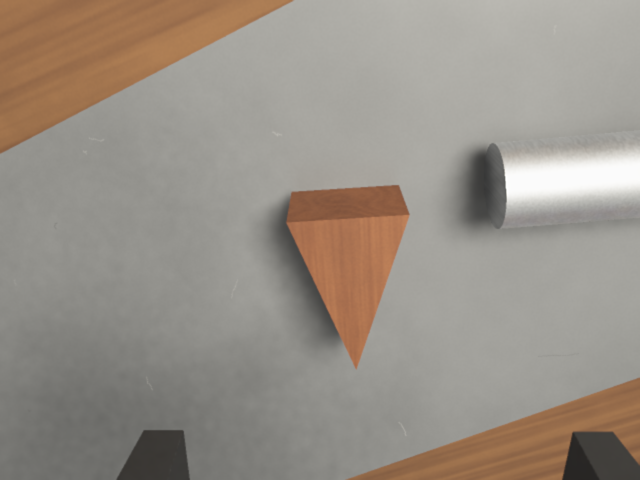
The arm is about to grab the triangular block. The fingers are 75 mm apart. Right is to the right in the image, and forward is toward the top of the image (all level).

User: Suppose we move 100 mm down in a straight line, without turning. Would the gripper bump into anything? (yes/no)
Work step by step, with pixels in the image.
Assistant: Path of the gripper's tip: (375, 476) to (353, 260)
Height above the table: 125 mm to 25 mm
Nothing is in the way.
Answer: no
